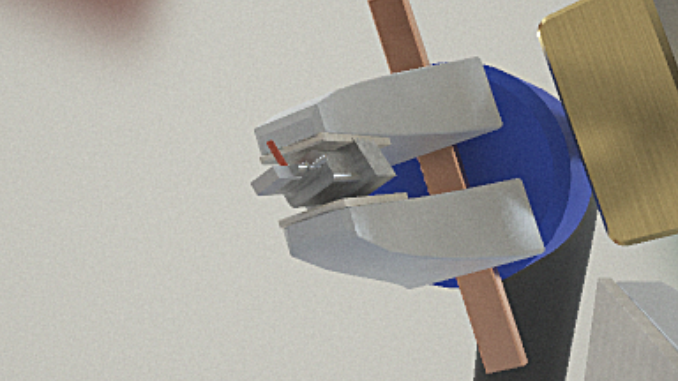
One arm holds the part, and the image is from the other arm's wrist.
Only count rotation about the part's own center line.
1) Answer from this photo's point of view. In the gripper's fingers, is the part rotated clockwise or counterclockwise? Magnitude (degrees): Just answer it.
counterclockwise, 16.0°
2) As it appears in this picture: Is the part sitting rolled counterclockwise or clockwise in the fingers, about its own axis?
counterclockwise
